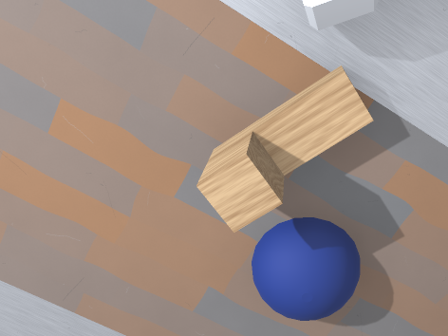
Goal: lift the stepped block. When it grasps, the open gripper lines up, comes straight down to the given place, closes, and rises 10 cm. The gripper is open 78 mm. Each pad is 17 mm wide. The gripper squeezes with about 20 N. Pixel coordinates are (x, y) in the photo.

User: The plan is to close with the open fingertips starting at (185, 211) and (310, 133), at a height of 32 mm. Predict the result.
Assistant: It's held firmly, and lifts cleanly.
